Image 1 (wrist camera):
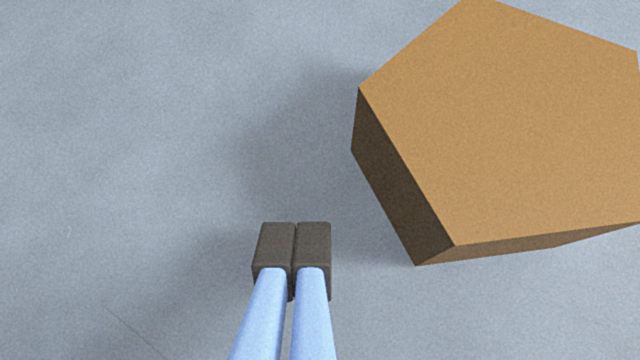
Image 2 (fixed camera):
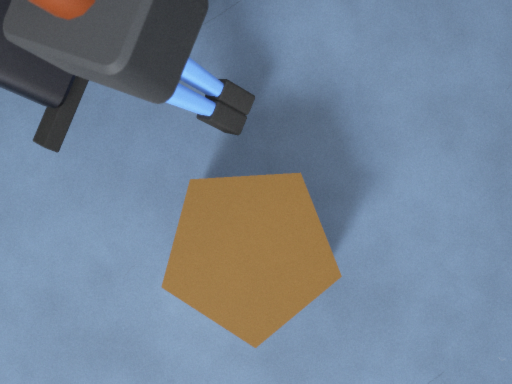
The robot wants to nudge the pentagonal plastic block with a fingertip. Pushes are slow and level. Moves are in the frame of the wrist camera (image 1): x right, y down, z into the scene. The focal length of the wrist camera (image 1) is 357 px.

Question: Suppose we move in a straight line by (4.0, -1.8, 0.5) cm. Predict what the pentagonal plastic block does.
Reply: It slides along with almost no turn.
